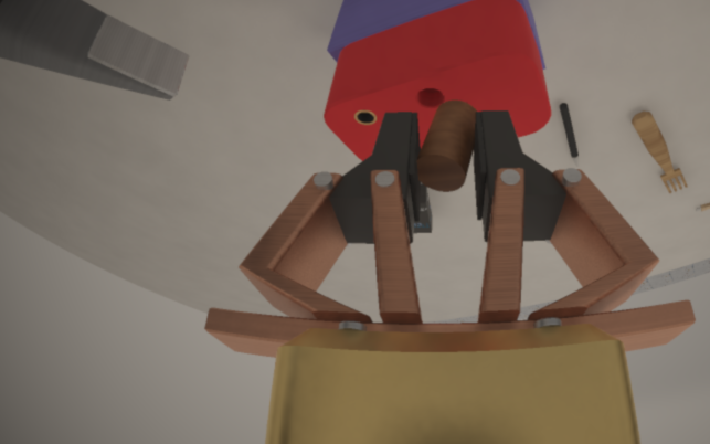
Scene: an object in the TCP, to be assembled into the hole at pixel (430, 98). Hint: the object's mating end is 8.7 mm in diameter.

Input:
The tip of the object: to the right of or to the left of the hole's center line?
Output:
Right

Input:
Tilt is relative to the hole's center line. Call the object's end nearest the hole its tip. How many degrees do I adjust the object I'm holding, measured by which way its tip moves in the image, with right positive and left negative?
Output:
-13°

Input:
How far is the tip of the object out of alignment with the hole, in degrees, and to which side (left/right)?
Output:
13 degrees, right

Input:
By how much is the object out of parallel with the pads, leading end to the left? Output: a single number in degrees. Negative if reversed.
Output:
-14

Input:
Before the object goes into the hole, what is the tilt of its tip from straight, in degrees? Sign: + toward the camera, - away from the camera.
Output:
-10°

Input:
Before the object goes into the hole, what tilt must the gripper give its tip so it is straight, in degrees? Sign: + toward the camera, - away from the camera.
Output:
+10°

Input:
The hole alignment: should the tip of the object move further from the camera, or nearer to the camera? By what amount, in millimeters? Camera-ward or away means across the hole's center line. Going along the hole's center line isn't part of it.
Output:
Further, 6 mm

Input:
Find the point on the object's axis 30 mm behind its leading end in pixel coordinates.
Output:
[440, 170]

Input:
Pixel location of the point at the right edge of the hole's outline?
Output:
[443, 98]

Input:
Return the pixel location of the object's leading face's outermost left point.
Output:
[456, 103]

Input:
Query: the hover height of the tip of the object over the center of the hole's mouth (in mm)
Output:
8 mm

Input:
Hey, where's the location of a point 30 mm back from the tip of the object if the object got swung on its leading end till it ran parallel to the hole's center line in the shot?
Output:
[464, 184]

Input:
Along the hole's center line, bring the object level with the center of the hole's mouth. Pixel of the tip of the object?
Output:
[462, 87]
